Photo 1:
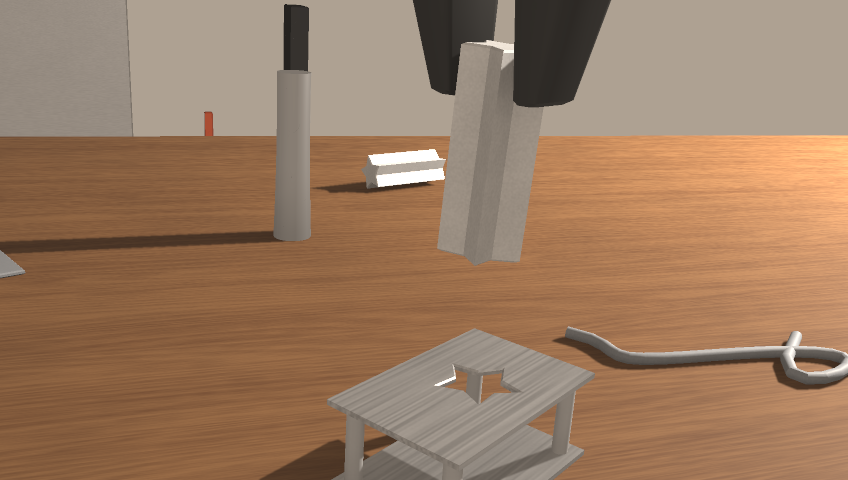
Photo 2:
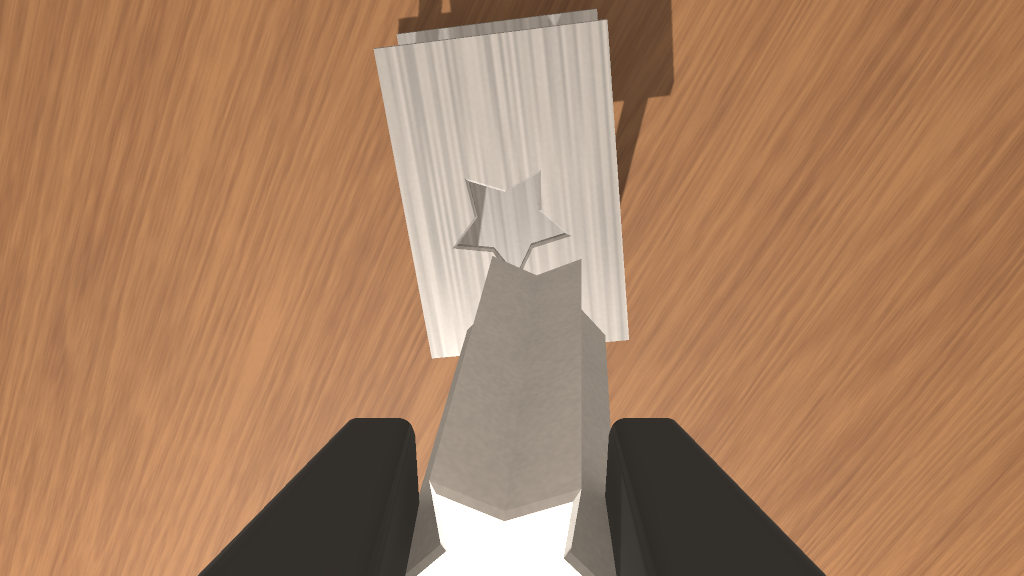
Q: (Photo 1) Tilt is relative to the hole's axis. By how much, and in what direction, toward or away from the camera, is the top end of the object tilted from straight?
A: 1.7° toward the camera

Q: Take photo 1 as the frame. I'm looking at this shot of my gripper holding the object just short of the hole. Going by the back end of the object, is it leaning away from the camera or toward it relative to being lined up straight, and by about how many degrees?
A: Toward the camera, 1.7°

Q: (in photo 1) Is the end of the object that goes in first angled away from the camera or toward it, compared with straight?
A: away

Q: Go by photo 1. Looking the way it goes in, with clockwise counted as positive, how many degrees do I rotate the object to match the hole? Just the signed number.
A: -7.0

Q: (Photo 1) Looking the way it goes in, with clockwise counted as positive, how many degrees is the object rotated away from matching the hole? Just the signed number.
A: +7.0

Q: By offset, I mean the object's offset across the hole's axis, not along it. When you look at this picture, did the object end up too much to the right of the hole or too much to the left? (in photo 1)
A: left

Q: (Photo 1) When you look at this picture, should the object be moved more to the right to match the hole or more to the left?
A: right

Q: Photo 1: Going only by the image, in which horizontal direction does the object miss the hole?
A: Leftward

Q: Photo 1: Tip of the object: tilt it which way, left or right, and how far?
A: 2.7° to the right

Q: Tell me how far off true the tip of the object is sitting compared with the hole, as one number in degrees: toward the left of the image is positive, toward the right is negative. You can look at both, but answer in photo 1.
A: 2.7°

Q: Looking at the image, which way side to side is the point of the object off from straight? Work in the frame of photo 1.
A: Left

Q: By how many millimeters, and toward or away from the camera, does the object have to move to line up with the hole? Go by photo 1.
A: 5.1 mm toward the camera.

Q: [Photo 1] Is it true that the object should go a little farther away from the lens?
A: No
